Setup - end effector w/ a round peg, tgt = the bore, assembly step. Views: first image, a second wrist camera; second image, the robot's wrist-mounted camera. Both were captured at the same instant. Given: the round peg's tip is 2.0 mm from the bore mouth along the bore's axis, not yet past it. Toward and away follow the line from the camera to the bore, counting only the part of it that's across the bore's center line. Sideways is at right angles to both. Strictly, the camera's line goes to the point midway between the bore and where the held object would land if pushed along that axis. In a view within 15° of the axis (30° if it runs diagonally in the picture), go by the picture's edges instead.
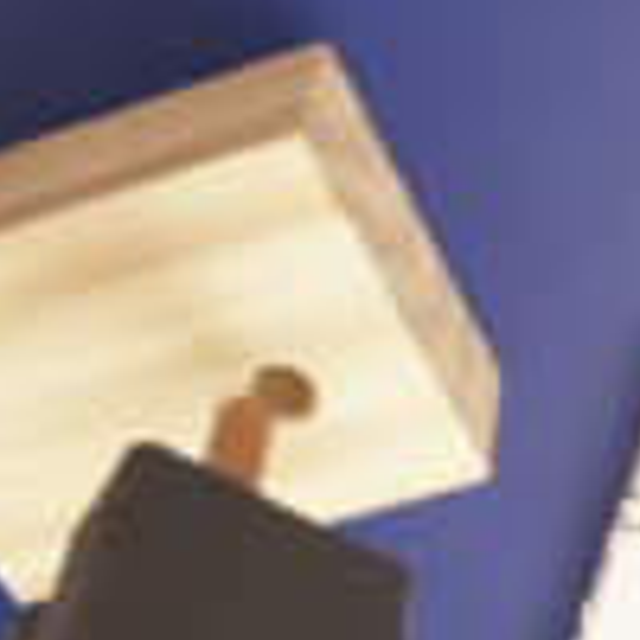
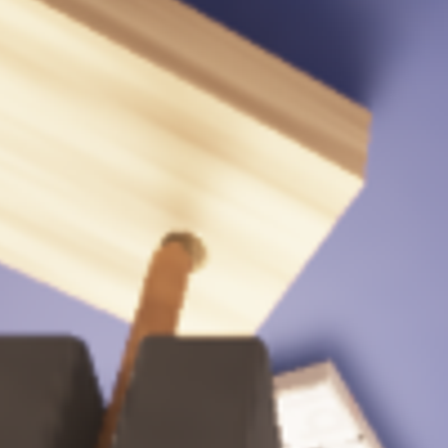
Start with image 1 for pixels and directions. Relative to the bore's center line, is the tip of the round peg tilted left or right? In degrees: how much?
0 deg
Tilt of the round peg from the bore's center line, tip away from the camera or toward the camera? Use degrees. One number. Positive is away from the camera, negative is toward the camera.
0
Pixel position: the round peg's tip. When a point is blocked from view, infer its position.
[251, 398]
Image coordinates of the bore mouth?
[280, 395]
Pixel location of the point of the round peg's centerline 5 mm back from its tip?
[240, 439]
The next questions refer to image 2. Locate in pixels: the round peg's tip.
[175, 247]
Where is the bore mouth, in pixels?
[182, 251]
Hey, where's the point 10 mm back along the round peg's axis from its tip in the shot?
[160, 306]
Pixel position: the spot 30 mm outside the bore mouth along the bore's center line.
[132, 444]
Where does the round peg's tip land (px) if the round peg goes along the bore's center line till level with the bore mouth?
[178, 236]
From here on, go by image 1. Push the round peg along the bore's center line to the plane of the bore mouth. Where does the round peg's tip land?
[255, 382]
